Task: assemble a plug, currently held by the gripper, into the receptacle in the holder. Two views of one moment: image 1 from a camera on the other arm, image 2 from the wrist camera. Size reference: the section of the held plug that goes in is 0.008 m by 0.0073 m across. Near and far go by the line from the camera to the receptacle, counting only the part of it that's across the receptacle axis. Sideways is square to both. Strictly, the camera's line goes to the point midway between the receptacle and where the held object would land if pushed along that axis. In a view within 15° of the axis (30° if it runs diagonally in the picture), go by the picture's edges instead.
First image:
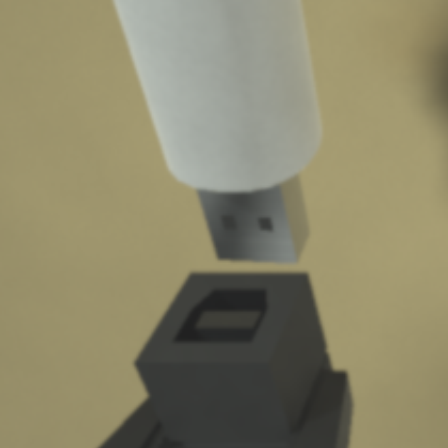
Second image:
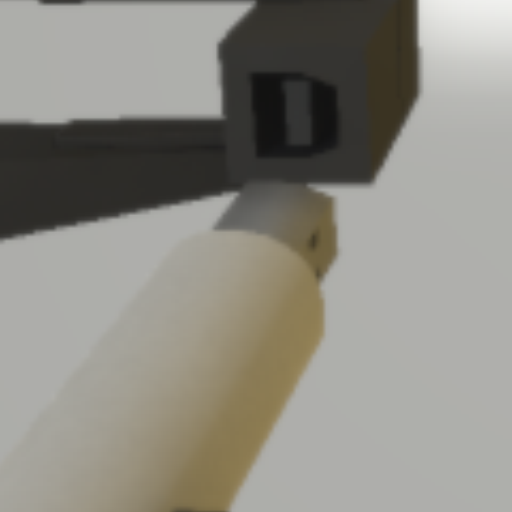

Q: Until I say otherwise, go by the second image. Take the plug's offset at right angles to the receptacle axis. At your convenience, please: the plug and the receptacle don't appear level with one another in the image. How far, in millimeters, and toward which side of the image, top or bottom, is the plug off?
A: Toward the bottom, 6.1 mm
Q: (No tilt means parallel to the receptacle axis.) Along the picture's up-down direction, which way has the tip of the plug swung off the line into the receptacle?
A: Upward
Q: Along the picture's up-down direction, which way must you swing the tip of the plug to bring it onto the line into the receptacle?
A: Downward
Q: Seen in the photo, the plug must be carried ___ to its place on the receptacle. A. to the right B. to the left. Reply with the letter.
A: B
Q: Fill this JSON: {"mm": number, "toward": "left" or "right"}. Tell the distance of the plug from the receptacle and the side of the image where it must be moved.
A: {"mm": 1.9, "toward": "left"}
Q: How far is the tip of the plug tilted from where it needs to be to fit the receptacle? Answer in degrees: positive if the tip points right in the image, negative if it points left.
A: +3.9°
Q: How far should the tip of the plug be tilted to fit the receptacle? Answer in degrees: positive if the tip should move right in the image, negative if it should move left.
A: -3.9°
